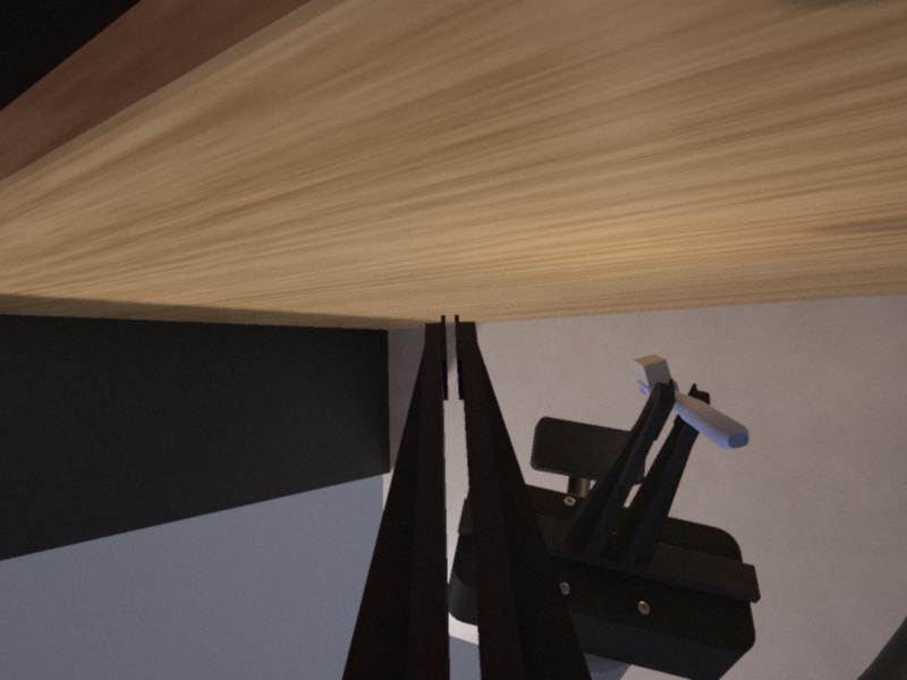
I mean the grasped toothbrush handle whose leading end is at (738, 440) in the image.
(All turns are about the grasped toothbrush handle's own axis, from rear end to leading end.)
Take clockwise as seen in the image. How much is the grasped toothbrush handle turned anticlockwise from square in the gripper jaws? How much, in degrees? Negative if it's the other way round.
29
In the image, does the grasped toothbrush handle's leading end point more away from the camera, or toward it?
Toward
